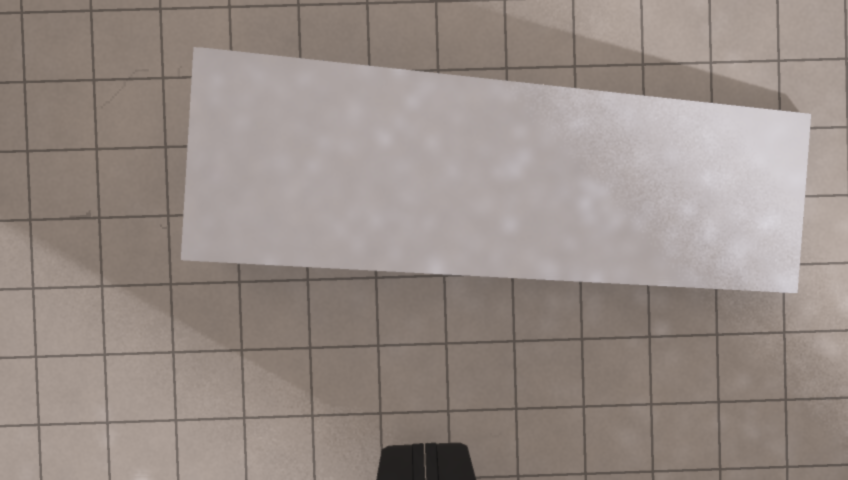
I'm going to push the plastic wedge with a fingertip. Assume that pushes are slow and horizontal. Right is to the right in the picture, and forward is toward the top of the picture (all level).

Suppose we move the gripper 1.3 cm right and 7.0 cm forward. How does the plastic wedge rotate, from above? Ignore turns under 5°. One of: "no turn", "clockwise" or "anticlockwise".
anticlockwise
